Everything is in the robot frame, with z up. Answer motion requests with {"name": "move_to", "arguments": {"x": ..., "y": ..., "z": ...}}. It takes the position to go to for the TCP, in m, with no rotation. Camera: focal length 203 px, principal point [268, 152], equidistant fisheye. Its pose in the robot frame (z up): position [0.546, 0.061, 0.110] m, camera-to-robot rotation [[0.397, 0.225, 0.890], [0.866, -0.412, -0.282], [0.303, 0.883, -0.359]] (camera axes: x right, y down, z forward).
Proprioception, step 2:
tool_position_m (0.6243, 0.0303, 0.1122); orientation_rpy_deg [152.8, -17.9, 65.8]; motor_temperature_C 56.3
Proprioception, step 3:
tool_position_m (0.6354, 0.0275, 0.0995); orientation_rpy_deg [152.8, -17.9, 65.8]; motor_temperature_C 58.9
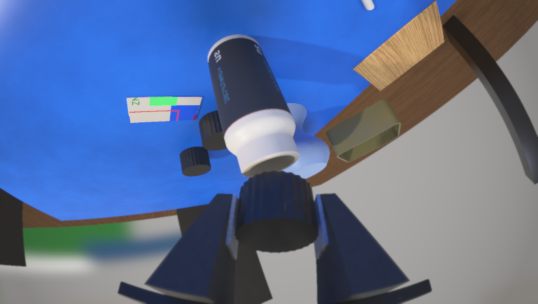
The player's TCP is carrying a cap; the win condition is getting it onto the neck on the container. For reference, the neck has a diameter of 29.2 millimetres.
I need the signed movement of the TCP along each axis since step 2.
(0.0111, -0.0028, -0.0127)

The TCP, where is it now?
(0.6354, 0.0275, 0.0995)

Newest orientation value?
[152.8, -17.9, 65.8]
